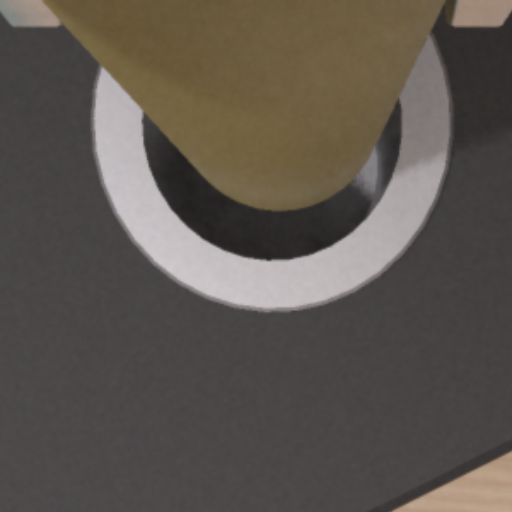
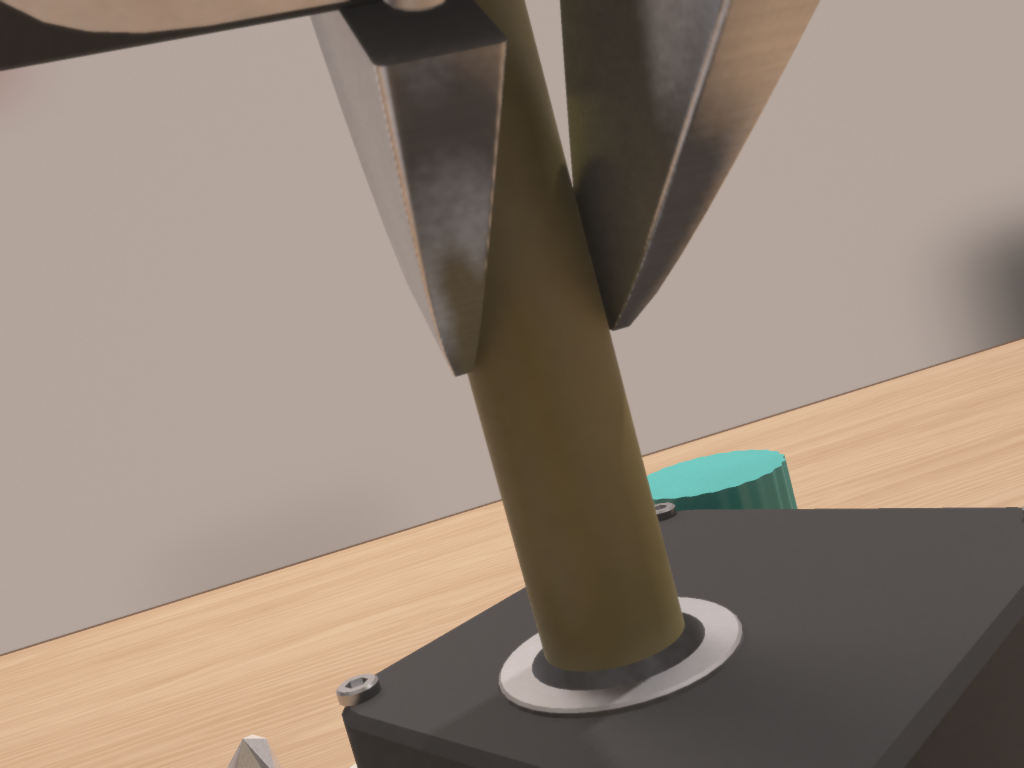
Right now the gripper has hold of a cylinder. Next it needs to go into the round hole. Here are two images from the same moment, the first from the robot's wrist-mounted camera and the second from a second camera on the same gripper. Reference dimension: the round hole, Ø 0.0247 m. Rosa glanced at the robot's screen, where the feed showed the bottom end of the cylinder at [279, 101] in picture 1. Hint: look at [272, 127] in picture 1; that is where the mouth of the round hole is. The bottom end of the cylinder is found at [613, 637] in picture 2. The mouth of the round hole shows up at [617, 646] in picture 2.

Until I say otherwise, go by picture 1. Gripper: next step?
Move the cylinder 2.0 mm down in the image. Then slide it straight in.
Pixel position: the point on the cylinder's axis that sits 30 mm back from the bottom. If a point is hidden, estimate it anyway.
[267, 21]
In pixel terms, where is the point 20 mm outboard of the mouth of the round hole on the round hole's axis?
[263, 89]
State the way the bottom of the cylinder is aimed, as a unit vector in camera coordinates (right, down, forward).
[0.00, -0.20, 0.98]
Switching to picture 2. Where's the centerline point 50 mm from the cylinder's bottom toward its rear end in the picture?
[519, 282]
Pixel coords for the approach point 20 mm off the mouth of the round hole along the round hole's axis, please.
[581, 510]
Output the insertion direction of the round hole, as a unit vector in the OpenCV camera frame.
[0.26, 0.96, 0.10]
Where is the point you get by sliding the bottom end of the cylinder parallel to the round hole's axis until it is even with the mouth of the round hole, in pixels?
[618, 652]
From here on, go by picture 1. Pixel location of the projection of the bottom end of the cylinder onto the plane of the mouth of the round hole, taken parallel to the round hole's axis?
[279, 105]
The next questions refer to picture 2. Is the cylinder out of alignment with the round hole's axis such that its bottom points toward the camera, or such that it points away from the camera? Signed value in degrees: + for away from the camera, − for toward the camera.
0.1
